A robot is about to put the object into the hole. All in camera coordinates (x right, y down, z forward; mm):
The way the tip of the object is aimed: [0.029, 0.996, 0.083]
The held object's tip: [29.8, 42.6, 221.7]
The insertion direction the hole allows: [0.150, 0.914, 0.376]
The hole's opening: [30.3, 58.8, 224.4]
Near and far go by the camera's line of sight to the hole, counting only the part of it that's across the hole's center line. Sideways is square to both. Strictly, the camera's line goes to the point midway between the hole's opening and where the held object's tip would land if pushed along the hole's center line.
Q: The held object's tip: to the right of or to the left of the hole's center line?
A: Right
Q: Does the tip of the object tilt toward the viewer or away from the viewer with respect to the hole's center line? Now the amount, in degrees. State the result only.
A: 18.0 degrees toward
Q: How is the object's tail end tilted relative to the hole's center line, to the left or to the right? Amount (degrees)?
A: 5.7 degrees right
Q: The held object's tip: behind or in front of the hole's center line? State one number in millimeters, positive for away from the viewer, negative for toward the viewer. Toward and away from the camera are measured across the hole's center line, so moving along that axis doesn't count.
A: 3.8
